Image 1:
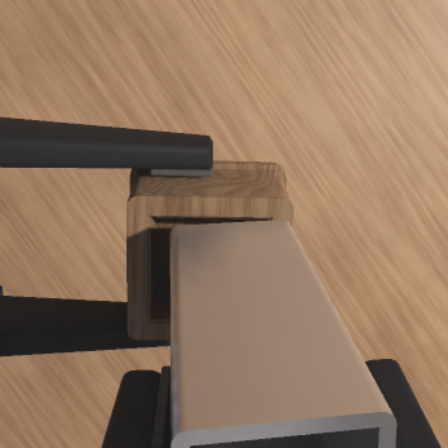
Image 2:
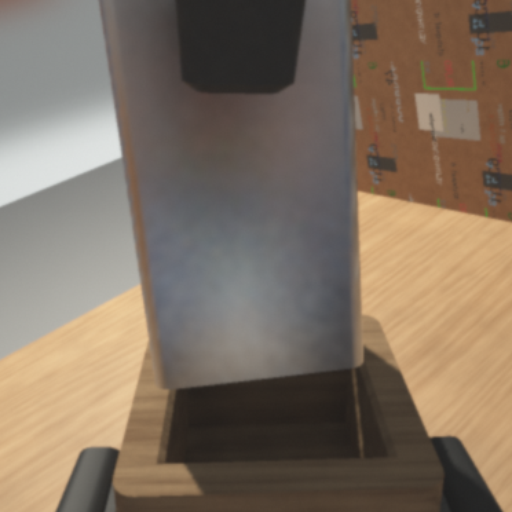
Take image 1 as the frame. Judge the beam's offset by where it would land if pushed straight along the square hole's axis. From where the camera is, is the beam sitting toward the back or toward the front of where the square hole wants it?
front
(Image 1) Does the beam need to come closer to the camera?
No.
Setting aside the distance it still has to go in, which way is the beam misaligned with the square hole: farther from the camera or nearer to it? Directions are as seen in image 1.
Nearer
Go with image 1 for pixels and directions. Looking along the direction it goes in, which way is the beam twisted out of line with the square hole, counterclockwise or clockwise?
It's twisted 3.3° counterclockwise out of line.
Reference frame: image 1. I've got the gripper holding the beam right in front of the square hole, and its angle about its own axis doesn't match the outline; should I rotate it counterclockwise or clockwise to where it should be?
Rotate it 3.3° clockwise.
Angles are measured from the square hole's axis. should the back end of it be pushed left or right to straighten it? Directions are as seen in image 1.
left
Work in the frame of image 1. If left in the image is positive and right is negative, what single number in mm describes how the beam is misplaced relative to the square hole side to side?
-5.9 mm
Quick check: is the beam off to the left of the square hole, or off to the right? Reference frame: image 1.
It's off to the right.
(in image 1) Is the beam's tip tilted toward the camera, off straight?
No.
